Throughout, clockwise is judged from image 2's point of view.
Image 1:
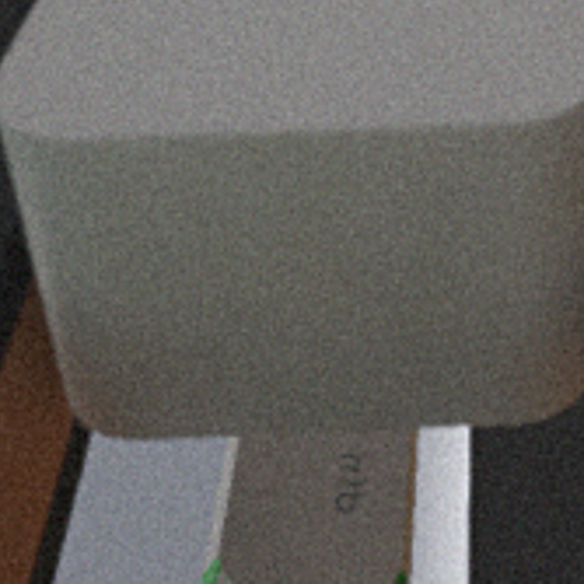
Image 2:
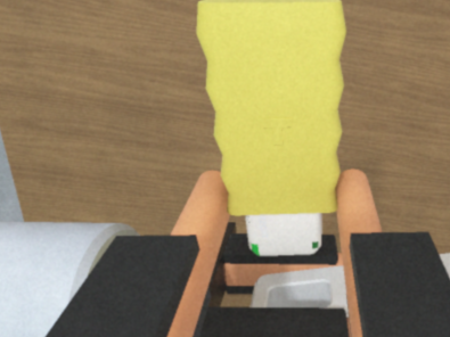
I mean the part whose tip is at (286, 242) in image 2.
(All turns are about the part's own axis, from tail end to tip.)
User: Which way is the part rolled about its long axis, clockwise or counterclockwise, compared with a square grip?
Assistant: counterclockwise
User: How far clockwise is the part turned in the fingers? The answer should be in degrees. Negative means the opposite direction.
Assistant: -2
